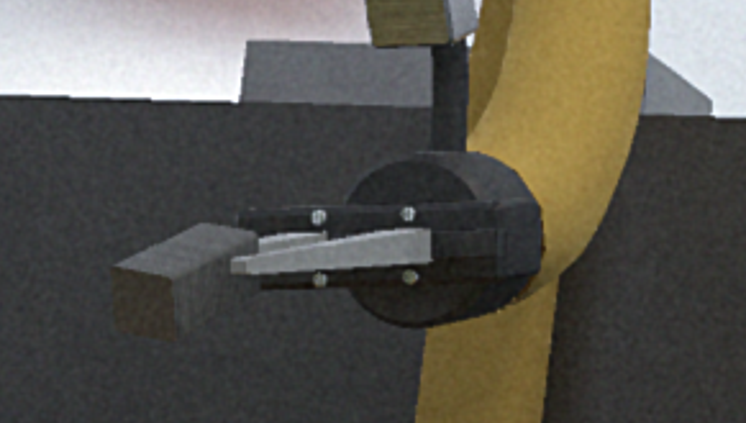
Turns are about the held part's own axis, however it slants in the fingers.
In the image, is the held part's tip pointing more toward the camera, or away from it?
toward
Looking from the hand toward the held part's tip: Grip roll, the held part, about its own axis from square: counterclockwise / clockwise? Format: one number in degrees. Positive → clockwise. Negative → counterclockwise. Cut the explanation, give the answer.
-9.7
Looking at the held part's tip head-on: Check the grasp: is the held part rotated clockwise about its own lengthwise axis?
yes
